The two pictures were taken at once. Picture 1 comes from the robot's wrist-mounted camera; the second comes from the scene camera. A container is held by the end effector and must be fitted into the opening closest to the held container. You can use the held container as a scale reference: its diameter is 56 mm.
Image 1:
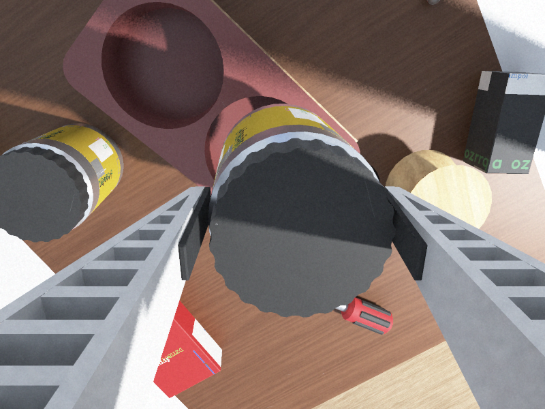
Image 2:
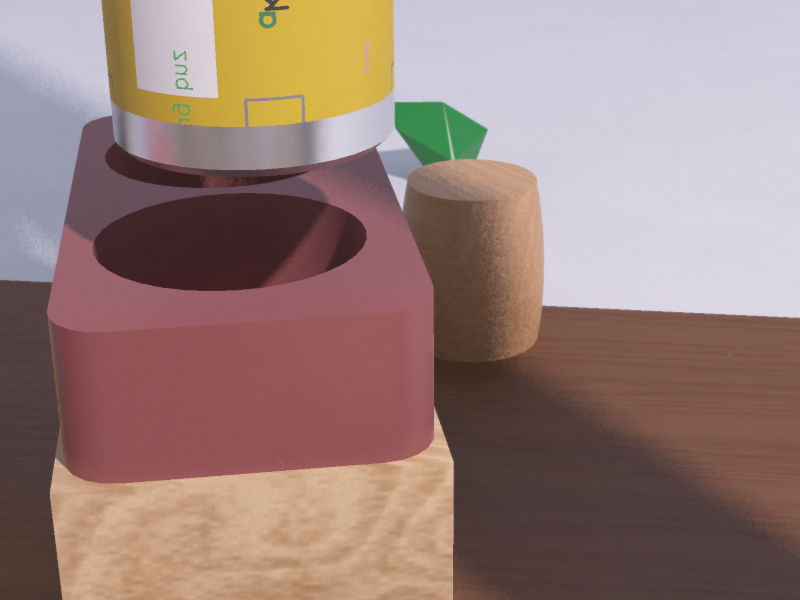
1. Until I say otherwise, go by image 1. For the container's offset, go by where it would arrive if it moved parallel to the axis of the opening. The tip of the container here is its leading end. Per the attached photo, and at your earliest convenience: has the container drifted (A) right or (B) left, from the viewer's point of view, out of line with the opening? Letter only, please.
A
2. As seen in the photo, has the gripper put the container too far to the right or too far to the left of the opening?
It has put it too far to the right.
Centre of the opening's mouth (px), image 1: (259, 152)
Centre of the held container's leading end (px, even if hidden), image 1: (280, 164)
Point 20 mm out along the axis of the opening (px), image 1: (261, 162)
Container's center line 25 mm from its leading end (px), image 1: (285, 180)
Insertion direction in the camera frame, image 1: [-0.07, -0.37, 0.93]
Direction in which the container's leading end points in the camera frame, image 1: [-0.07, -0.37, 0.93]
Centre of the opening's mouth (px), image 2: (230, 237)
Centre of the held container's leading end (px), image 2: (255, 135)
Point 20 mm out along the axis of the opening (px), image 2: (225, 146)
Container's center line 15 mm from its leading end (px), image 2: (251, 62)
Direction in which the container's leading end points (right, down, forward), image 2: [0.01, 0.92, 0.40]
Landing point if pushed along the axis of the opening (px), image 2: (261, 247)
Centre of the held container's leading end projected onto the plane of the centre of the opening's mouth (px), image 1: (276, 151)
